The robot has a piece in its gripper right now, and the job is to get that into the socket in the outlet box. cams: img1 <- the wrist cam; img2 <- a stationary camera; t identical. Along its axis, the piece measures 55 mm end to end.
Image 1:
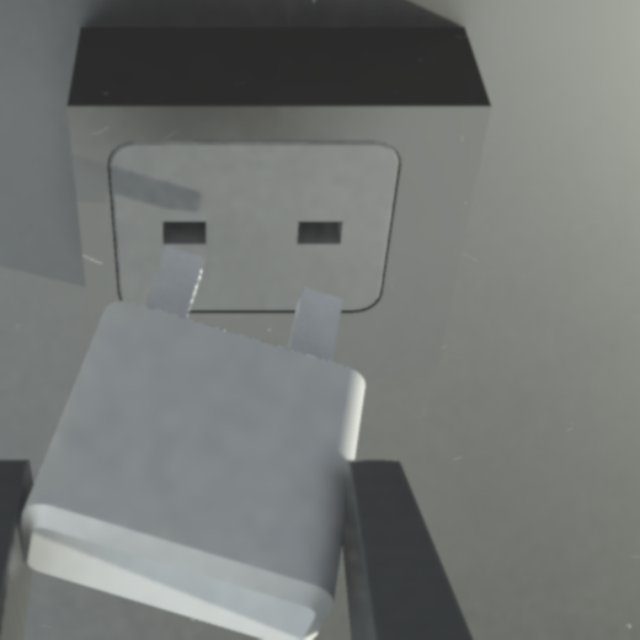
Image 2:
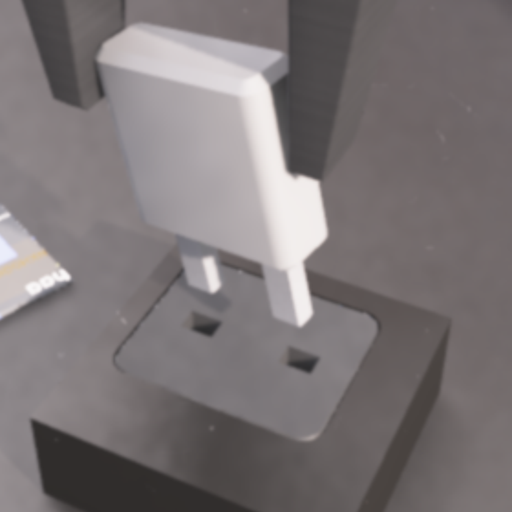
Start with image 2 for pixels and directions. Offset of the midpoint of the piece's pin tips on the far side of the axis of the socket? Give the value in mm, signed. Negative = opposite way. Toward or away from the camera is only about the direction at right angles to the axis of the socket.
0
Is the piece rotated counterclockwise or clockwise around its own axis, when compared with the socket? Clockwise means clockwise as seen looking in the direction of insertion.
Clockwise
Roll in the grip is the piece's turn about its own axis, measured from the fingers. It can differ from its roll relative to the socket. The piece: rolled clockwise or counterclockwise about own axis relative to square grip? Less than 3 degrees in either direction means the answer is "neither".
Clockwise
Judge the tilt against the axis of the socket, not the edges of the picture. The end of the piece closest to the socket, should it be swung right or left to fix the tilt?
It should be swung left.
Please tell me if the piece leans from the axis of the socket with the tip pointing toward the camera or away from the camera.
Toward
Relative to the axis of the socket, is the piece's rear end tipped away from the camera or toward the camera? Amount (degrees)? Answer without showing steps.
Away, 5.4 degrees
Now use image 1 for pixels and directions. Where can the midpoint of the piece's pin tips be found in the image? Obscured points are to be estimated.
x=252, y=279
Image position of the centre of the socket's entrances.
x=252, y=233
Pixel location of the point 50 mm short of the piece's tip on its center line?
x=179, y=549
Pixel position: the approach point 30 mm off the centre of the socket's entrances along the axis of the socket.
x=257, y=368
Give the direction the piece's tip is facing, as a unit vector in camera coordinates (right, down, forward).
[0.21, -0.67, 0.72]
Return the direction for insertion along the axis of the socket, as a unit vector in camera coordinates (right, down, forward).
[0.00, -0.68, 0.73]
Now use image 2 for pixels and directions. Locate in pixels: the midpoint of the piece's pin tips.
x=249, y=300
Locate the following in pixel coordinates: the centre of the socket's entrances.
x=249, y=341
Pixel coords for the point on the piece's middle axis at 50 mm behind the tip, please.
x=196, y=77
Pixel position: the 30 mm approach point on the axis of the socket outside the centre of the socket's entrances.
x=250, y=229
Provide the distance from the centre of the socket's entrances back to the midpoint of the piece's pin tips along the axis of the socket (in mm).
11 mm
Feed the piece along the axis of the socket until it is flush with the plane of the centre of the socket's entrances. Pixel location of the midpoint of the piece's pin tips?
x=248, y=340
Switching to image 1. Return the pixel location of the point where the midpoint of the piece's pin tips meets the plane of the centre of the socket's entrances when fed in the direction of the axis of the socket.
x=250, y=232
